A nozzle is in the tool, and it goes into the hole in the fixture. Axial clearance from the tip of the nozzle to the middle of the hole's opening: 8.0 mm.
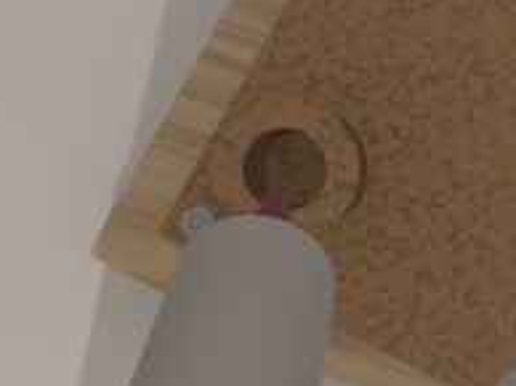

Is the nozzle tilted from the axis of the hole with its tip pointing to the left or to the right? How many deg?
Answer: right, 1°
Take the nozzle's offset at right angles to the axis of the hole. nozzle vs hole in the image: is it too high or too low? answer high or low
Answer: low
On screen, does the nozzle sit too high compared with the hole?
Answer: No
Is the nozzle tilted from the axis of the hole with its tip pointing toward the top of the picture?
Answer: yes
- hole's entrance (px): [284, 169]
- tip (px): [279, 192]
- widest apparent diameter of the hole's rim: 85 px
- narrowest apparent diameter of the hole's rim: 82 px
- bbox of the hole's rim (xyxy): [242, 128, 326, 210]
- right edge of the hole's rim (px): [327, 169]
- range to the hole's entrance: 18.9 cm
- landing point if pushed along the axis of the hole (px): [285, 191]
